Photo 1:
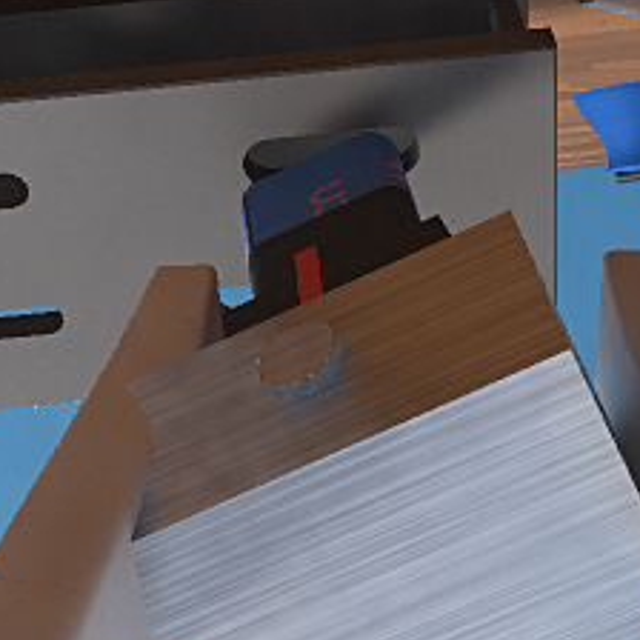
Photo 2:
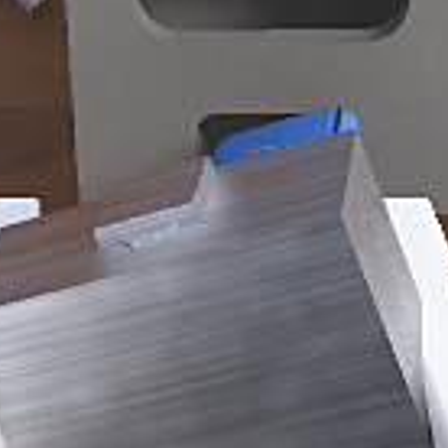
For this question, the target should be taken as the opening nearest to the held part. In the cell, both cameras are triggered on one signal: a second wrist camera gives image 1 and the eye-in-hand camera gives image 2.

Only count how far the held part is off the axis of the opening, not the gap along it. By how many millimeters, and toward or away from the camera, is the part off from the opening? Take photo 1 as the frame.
1 mm away from the camera.

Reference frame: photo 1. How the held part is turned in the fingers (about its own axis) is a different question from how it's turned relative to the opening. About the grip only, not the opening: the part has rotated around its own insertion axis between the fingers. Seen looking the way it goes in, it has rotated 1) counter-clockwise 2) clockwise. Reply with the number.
1

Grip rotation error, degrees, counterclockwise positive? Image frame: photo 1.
+21°

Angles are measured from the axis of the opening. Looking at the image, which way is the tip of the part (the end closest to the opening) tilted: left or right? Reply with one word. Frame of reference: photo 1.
left

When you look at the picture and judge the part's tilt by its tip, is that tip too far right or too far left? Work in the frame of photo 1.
The tip is too far left.

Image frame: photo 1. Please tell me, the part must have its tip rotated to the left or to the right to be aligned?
To the right.

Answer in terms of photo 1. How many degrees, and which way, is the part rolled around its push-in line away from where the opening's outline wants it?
19° counterclockwise.

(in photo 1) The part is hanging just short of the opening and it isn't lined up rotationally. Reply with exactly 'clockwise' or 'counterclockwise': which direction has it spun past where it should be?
counterclockwise

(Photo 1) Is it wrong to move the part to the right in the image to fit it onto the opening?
No

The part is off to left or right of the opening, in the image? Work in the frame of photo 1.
Left

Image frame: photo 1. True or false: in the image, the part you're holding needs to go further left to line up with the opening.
False
